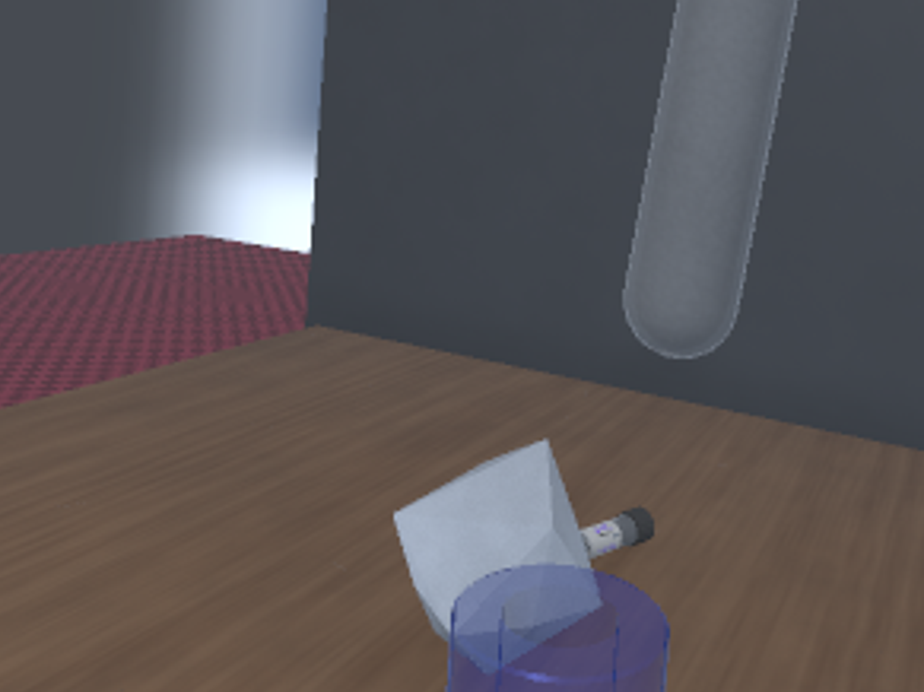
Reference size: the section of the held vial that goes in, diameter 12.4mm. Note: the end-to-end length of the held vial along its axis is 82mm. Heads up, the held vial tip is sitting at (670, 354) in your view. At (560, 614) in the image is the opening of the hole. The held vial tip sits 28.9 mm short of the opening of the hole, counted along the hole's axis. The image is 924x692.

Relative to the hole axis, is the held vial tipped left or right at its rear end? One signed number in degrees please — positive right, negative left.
6
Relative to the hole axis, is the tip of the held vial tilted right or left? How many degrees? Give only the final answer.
left, 6 degrees
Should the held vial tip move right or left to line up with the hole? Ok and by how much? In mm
left, 10.1 mm
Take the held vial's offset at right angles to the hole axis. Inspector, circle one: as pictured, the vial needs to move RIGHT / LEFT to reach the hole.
Left
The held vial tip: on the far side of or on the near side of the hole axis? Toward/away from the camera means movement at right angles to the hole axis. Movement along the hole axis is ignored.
far side
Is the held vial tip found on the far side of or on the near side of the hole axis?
far side
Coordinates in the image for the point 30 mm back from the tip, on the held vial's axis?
(721, 83)
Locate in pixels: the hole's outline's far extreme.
(564, 585)
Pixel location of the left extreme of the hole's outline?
(502, 607)
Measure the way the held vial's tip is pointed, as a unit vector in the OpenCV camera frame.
[-0.17, 0.98, 0.07]
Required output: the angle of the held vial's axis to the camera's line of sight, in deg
77 degrees
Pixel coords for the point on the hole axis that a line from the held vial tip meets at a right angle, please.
(576, 353)
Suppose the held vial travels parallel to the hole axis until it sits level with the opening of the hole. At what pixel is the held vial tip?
(652, 610)
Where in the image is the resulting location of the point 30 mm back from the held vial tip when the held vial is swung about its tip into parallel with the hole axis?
(689, 80)
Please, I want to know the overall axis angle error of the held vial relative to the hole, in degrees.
7 degrees
